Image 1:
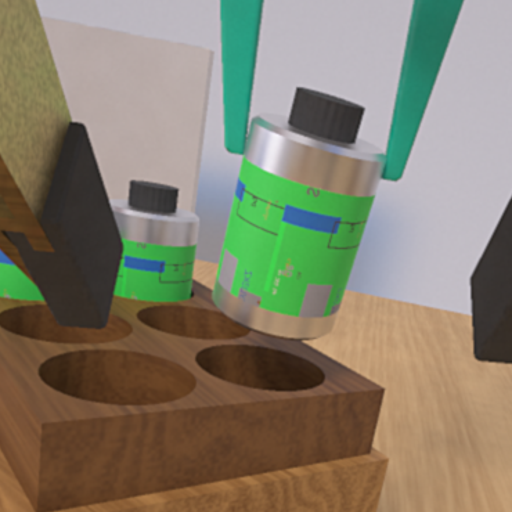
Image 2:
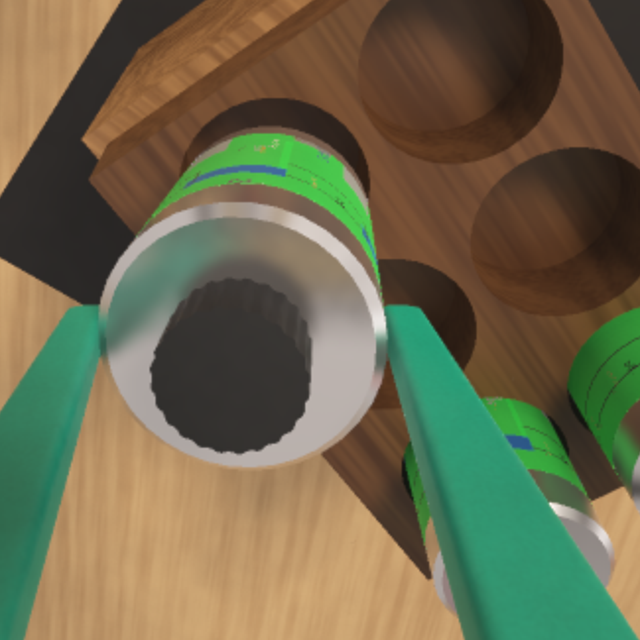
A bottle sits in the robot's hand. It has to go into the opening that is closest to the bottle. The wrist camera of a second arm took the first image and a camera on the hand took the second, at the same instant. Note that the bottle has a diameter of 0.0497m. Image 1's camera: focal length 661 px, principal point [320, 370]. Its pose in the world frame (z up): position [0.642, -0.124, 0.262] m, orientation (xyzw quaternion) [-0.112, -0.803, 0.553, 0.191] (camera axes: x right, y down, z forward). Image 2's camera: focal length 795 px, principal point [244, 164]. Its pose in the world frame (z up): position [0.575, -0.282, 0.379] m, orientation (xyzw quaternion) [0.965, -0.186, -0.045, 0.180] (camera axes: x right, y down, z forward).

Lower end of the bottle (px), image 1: [272, 313]
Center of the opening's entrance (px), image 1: [261, 366]
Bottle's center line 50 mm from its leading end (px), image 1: [305, 191]
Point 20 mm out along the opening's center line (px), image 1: [268, 319]
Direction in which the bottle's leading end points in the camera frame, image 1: [-0.27, 0.86, 0.43]
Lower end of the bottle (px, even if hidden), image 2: [271, 220]
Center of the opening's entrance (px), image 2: [274, 189]
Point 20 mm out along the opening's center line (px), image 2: [275, 219]
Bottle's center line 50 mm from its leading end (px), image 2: [251, 297]
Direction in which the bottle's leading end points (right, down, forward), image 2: [0.11, -0.23, 0.97]
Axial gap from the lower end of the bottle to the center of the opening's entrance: 23.2 mm
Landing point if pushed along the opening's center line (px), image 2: [270, 185]
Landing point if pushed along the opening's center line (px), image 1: [263, 367]

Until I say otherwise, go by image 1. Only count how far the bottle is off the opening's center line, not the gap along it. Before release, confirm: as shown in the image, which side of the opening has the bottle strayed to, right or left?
Right

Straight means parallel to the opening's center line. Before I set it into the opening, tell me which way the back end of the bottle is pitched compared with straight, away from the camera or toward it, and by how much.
Toward the camera by 8°

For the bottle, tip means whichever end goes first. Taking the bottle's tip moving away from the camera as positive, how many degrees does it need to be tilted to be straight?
-8°

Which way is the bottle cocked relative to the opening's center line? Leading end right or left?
Left

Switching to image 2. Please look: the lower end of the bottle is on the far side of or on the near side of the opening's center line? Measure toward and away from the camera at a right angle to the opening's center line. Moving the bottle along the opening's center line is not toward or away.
Near side
